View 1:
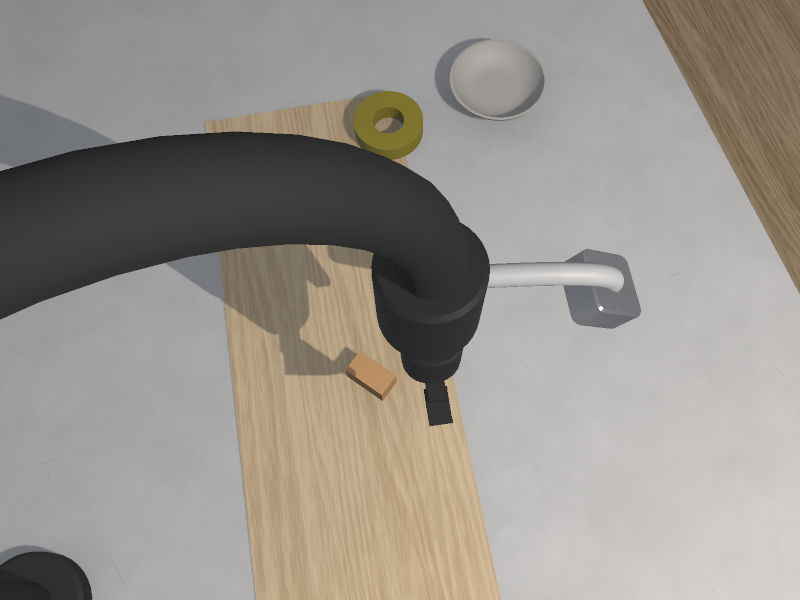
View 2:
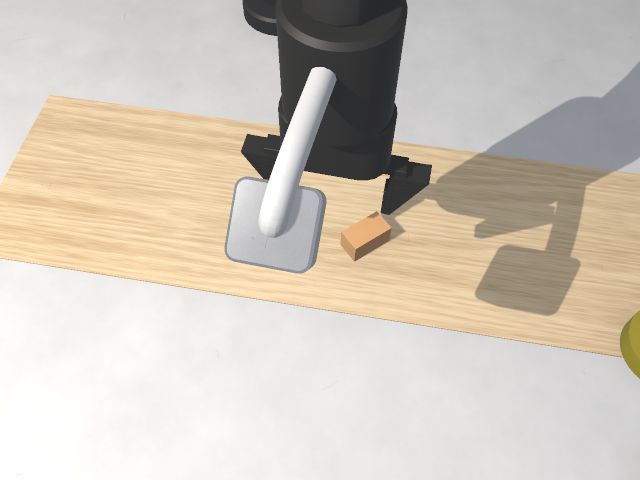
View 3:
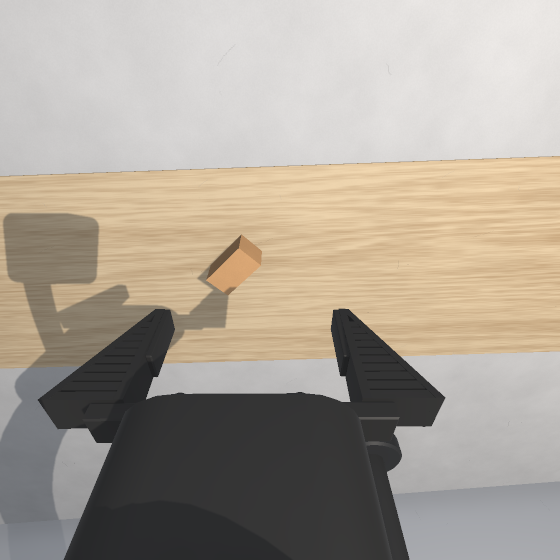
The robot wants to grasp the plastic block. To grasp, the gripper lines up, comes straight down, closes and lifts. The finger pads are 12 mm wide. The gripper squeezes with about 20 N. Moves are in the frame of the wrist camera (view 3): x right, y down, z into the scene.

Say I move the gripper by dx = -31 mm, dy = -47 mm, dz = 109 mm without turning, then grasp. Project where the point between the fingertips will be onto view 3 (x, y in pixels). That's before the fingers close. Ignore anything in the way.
(224, 242)

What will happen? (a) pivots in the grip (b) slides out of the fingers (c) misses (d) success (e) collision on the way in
b

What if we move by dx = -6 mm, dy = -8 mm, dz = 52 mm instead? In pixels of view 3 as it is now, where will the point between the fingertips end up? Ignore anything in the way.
(249, 294)

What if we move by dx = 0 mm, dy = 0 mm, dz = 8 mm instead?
(254, 317)
